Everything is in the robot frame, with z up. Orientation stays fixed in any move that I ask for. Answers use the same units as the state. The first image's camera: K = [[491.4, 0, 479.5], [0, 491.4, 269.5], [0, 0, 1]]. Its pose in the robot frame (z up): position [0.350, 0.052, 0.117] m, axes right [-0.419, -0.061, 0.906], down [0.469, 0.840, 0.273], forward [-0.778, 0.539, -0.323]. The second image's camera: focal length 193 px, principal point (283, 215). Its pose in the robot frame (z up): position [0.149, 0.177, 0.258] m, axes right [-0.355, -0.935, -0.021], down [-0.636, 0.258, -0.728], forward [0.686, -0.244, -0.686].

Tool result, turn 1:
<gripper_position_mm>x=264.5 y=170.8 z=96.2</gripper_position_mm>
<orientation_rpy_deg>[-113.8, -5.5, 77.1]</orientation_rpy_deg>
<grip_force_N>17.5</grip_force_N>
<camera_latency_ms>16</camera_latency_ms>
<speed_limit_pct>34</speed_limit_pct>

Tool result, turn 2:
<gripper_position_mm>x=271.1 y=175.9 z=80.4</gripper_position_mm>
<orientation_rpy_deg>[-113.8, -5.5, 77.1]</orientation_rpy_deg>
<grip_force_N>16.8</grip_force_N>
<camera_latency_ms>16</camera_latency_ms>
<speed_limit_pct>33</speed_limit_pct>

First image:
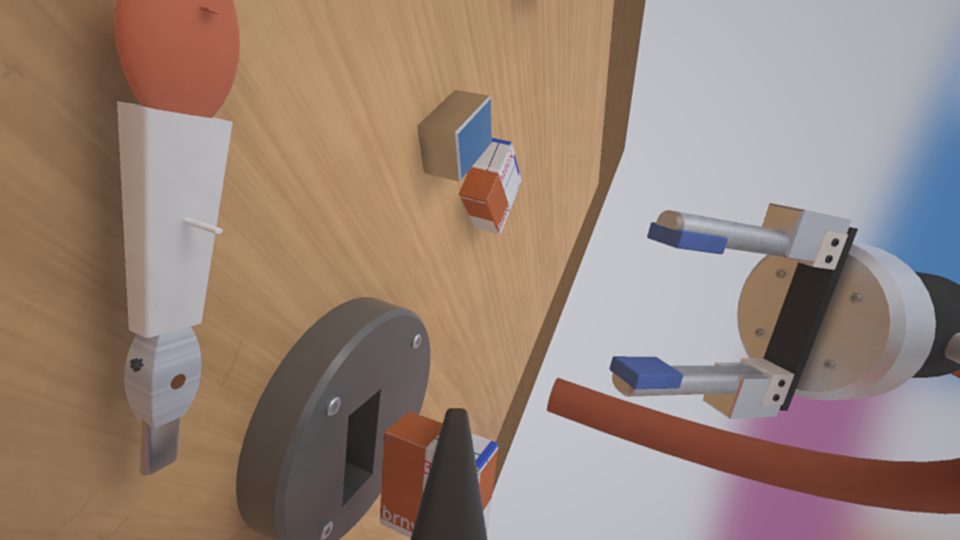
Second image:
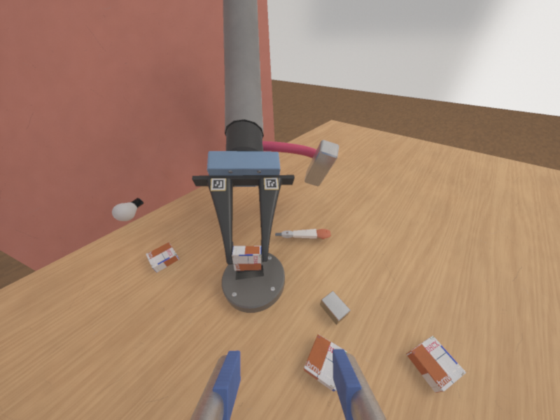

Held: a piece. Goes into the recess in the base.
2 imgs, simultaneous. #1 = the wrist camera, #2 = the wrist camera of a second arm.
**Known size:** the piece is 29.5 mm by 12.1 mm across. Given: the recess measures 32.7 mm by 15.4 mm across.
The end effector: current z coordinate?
80.4
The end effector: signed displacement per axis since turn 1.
x=6.6 y=5.1 z=-15.8
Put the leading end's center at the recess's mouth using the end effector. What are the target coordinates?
x=270.0 y=176.1 z=68.7
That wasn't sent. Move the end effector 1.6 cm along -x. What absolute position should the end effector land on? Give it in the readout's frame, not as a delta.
x=255.1 y=175.9 z=80.4
